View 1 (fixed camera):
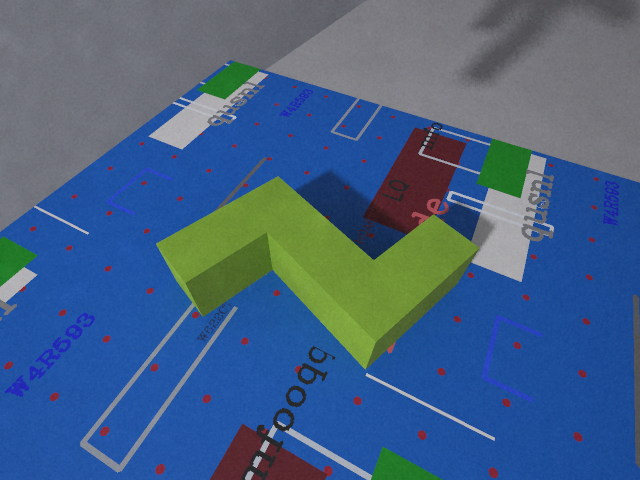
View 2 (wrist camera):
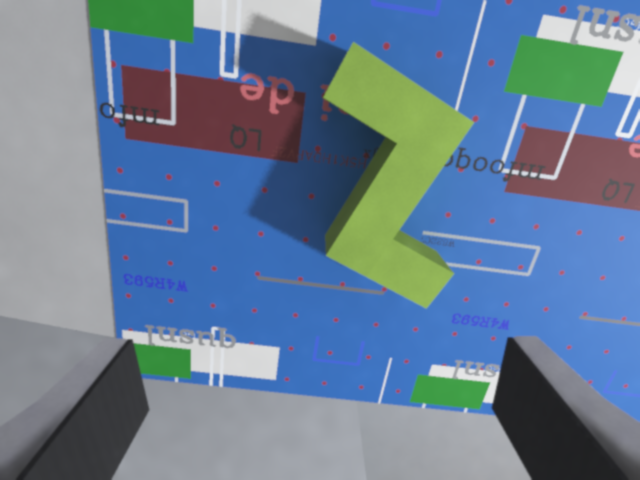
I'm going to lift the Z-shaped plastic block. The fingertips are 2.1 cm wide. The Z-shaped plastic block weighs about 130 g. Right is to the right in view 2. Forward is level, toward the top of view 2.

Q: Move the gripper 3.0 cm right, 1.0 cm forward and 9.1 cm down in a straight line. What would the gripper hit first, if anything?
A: Nothing
